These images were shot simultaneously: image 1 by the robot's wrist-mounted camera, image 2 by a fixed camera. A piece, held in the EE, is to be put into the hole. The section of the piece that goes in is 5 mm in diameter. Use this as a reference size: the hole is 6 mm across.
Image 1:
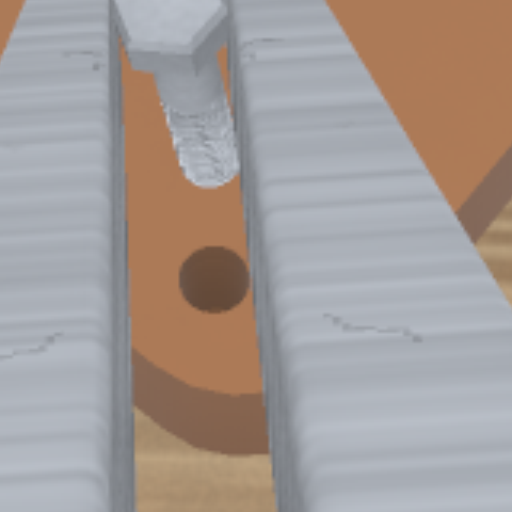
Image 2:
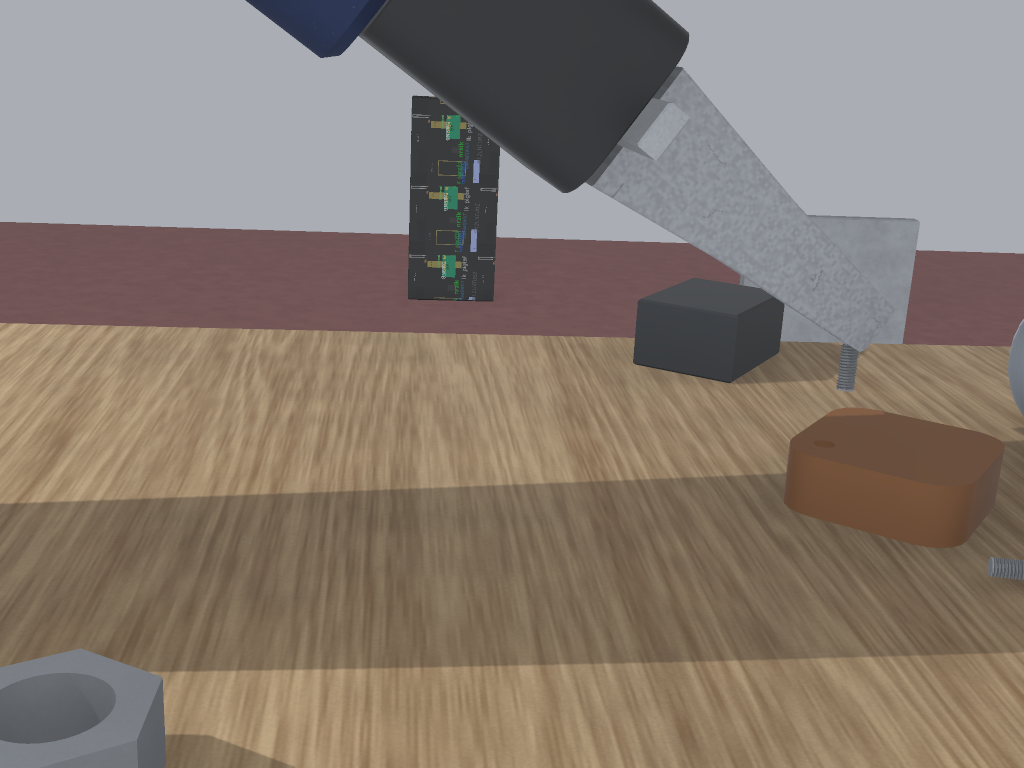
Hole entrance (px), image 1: (214, 279)
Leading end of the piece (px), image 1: (210, 160)
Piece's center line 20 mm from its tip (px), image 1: (177, 37)
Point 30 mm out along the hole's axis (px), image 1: (207, 128)
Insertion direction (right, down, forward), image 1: [0.05, 0.52, 0.85]
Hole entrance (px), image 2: (824, 443)
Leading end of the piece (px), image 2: (844, 389)
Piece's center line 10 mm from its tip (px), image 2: (849, 353)
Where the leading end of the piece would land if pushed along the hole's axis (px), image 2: (837, 444)
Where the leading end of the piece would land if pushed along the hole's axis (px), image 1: (214, 236)

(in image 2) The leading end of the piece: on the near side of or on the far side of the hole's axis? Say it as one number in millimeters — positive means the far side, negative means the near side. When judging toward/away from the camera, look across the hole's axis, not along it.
+1.5

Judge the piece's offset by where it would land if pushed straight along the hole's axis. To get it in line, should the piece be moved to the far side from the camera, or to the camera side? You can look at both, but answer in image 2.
To the camera side, 1.5 mm.

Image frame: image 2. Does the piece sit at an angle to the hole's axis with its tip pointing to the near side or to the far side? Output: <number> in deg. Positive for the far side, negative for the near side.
-6.2

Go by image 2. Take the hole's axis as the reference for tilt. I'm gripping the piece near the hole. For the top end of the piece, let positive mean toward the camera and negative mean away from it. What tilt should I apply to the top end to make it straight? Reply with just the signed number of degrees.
6.2

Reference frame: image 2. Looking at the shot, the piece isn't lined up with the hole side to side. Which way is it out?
Right
